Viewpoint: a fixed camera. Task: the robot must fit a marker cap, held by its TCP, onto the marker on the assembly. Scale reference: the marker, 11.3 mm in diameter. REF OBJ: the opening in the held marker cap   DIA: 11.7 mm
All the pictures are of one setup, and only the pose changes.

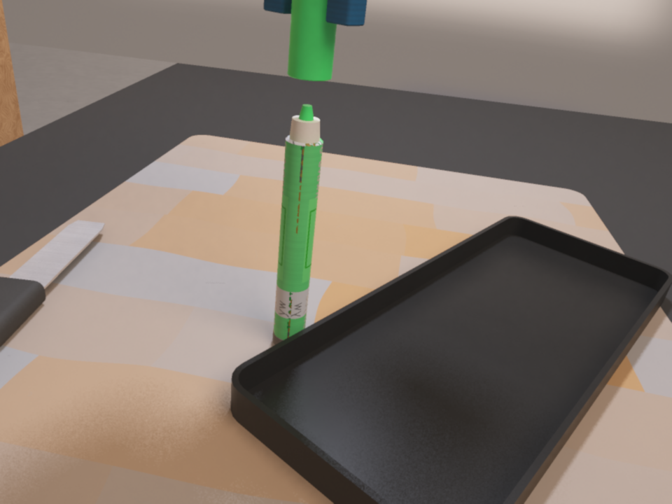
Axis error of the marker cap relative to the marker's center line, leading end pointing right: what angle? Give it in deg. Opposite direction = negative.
0.0
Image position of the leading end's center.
(309, 76)
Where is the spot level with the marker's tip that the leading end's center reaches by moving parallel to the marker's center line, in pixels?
(307, 105)
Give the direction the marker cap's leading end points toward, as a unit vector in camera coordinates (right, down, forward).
[-0.10, 0.88, 0.46]

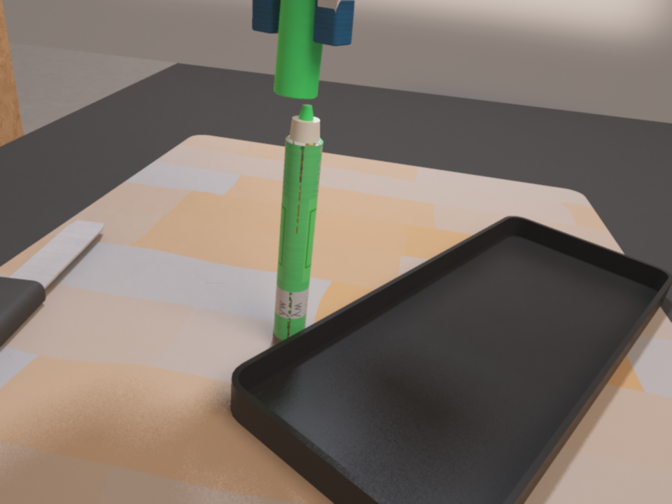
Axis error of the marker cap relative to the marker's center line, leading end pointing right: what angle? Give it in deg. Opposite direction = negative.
-1.6
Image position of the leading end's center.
(295, 93)
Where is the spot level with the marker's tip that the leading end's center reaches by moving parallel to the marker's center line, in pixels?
(294, 104)
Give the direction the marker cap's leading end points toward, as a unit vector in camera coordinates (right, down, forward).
[-0.13, 0.88, 0.46]

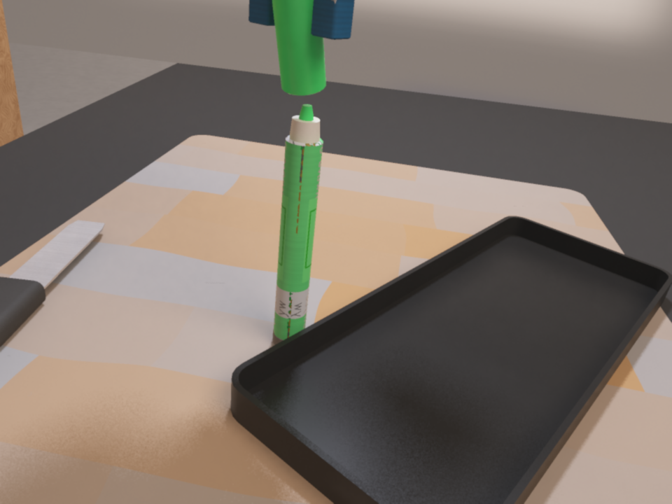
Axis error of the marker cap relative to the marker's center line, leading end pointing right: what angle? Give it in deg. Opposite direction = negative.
8.5
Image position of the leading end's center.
(303, 86)
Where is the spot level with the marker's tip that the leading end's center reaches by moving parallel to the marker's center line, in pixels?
(302, 106)
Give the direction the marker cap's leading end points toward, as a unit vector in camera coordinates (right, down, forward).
[0.04, 0.76, 0.65]
